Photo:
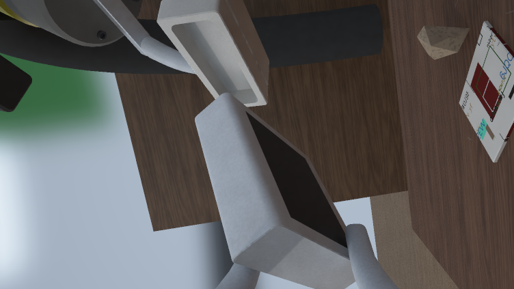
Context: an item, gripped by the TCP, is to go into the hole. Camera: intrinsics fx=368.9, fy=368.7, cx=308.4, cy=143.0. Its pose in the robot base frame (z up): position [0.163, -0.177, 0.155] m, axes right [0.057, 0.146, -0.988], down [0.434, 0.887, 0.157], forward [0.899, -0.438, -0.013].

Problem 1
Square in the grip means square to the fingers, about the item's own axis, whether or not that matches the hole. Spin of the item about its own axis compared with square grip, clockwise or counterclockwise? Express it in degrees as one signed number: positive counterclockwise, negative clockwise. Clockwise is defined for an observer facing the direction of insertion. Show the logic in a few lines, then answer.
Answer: Across its leading end, its midline runs from (243, 154) to (274, 128)
Square in the fingers, that would run from (238, 146) to (278, 136)
So it's rolled about 34° counterclockwise
So: 34
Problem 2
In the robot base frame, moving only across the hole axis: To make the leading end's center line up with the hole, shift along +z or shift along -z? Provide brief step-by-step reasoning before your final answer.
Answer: Move right ≈ -17.5 mm, along [0.26, 0.13, -0.96]
Move to the far side ≈ 0.2 mm, along [0.96, -0.04, 0.26]
z: -17.5 × -0.96 + 0.2 × 0.26 = 16.9 mm
So: +z
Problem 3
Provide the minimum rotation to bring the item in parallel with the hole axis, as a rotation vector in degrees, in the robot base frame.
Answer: [22, 2, -17]
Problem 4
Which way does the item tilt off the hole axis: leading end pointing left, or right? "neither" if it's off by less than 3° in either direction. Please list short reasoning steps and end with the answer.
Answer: Leading end at (258, 141)
50 mm back along its center line: (303, 247)
If it were straight, that would be at (251, 274)
The difference has a component of 43.8 px right
At about 3.09 px/mm, that's 43.8 / 3.09 = 14.2 mm
Its rear end leans asin(14.2 / 50) = 16° that way, so its leading end points left
So: Left
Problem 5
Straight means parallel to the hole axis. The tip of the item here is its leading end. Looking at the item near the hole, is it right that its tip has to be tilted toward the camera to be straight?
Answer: Yes
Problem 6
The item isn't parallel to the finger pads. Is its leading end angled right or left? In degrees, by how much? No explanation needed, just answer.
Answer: 21° left
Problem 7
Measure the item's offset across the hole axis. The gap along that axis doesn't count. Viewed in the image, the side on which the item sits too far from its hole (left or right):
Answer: Right
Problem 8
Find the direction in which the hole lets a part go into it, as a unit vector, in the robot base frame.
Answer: [0.00, -0.99, -0.13]
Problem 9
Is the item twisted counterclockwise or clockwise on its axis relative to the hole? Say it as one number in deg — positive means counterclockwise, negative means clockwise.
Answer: 20
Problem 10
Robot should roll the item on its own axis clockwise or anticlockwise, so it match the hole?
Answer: clockwise
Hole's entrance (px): (220, 69)
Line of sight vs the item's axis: 45°
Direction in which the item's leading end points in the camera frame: [-0.37, -0.65, 0.67]
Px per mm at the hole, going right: 2.4
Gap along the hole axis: 32.6 mm
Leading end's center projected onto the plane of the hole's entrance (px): (262, 74)
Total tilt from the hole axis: 28°
